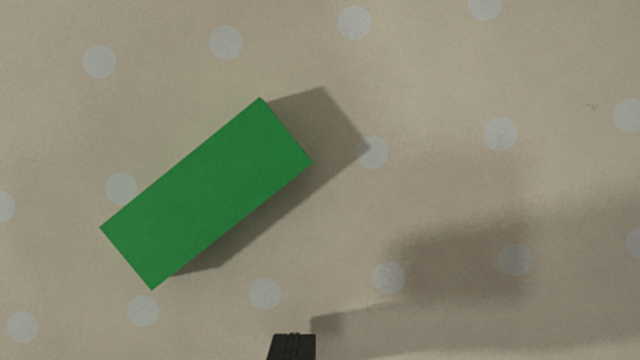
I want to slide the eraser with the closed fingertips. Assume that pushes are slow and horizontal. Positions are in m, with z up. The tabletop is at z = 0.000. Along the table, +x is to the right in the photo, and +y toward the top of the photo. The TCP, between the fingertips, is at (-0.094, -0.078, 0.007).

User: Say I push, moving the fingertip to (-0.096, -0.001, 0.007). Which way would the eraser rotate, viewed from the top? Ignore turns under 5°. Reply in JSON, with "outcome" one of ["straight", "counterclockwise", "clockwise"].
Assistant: {"outcome": "counterclockwise"}

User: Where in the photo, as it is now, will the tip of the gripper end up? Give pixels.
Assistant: (287, 104)

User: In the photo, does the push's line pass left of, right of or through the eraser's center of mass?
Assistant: Right of it

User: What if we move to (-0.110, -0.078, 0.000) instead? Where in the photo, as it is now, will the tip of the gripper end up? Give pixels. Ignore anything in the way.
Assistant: (247, 345)
